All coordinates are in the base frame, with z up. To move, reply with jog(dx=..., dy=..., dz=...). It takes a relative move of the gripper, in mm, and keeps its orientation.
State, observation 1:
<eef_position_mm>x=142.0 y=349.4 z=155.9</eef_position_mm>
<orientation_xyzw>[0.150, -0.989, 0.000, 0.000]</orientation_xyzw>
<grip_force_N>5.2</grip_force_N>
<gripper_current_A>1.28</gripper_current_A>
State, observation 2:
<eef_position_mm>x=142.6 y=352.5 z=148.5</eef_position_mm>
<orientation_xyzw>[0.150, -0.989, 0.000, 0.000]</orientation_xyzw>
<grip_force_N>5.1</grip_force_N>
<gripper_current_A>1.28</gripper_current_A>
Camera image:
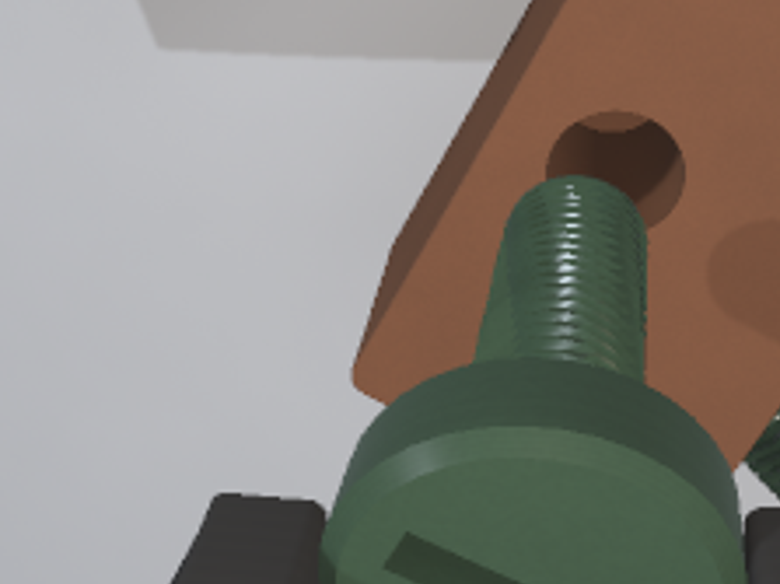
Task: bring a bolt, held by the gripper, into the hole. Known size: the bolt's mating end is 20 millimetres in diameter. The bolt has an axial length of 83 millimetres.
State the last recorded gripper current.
1.28 A
